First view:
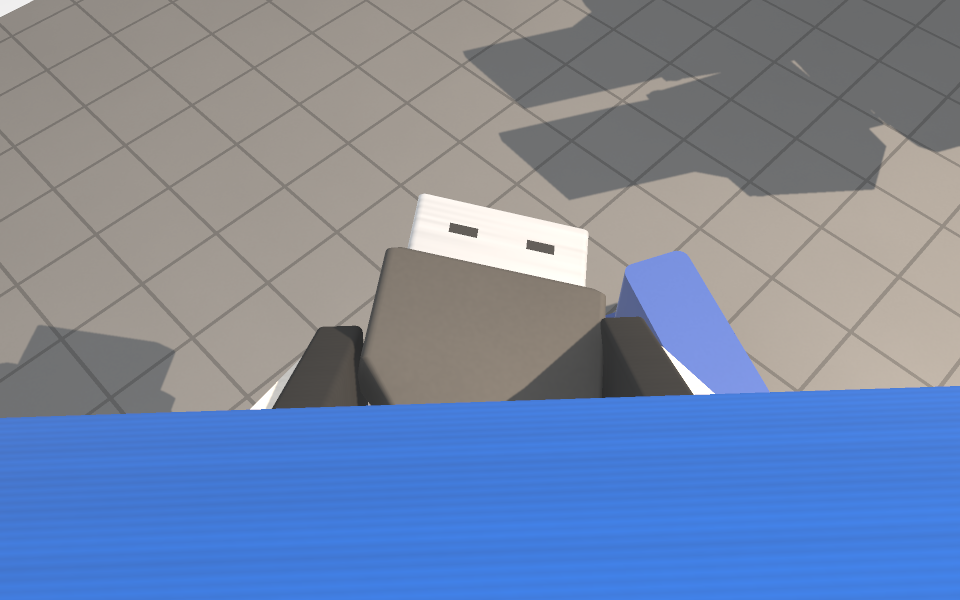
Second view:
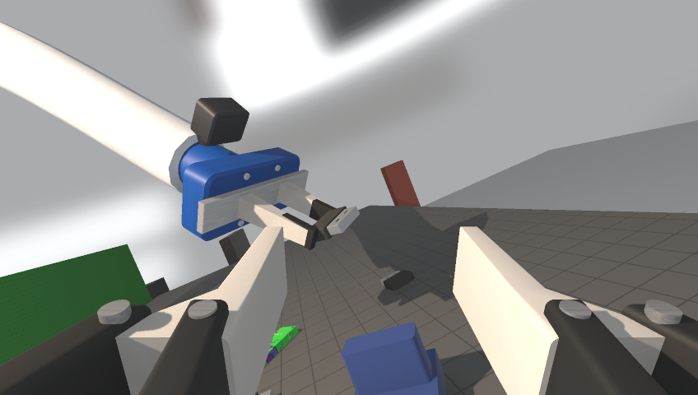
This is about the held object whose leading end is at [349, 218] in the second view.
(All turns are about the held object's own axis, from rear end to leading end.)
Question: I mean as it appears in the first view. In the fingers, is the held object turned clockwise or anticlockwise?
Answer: Clockwise
